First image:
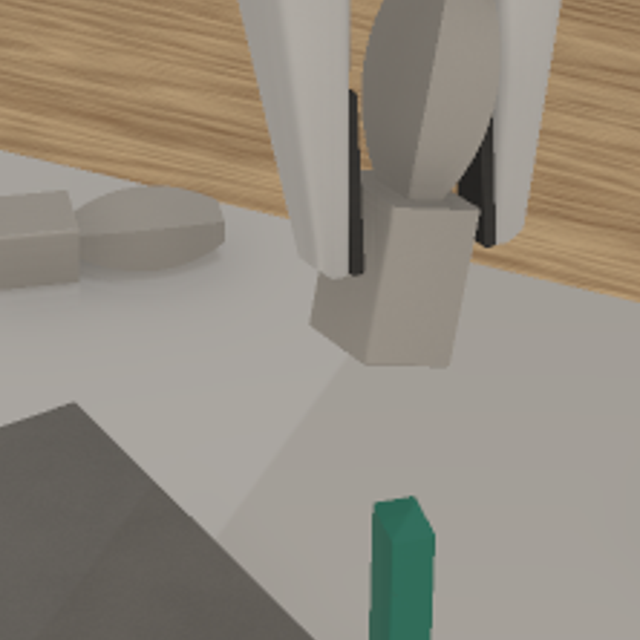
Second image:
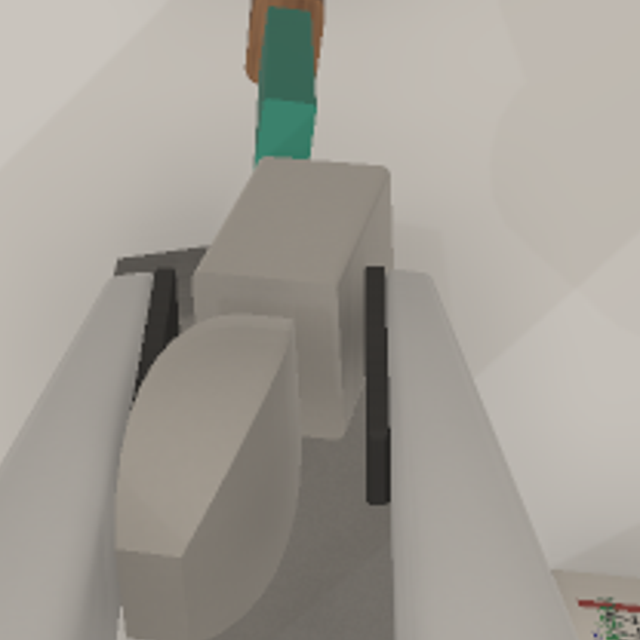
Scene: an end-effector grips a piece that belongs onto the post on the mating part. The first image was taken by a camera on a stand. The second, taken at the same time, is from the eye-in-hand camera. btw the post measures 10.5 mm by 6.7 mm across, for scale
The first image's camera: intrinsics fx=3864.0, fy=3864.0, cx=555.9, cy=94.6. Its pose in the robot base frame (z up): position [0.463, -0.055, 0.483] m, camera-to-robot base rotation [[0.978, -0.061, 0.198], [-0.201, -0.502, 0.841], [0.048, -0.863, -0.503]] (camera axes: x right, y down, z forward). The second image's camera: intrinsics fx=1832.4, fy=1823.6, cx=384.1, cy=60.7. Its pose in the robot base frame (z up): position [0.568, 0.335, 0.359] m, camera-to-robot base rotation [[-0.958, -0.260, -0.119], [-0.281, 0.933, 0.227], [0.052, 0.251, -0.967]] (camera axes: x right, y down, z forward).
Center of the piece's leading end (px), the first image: [378, 345]
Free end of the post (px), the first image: [403, 519]
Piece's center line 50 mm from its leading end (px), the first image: [442, 10]
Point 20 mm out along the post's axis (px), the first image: [407, 408]
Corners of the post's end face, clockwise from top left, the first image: [371, 503], [414, 495], [436, 536], [393, 544]
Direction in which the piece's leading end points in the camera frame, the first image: [-0.19, 0.96, 0.21]
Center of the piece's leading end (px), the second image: [328, 233]
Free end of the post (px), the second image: [285, 141]
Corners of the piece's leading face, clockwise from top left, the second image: [259, 154], [390, 165], [395, 310], [269, 297]
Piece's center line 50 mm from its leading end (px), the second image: [183, 535]
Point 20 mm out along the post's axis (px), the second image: [285, 192]
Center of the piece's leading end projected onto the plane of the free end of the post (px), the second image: [322, 146]
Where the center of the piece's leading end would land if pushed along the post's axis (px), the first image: [373, 524]
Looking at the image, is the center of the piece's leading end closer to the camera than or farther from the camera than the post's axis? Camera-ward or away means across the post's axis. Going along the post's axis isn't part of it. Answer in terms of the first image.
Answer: Closer
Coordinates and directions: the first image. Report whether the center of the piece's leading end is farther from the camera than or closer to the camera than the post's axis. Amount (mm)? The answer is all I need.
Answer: Closer, 1.5 mm
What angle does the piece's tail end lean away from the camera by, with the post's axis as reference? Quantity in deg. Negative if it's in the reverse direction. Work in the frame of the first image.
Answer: 18
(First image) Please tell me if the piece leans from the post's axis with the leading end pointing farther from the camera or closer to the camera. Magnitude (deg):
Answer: Closer, 18 degrees
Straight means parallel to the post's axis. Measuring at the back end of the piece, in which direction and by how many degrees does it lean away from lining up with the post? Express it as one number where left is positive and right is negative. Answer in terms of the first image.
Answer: -9°
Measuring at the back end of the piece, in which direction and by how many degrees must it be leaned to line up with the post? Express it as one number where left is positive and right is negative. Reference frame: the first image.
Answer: +9°
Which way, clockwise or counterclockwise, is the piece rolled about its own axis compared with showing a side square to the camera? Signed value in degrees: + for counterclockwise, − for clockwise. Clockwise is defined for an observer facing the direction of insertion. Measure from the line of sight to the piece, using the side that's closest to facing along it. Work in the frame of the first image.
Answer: 31
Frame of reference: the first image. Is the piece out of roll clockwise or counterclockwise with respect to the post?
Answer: Counterclockwise
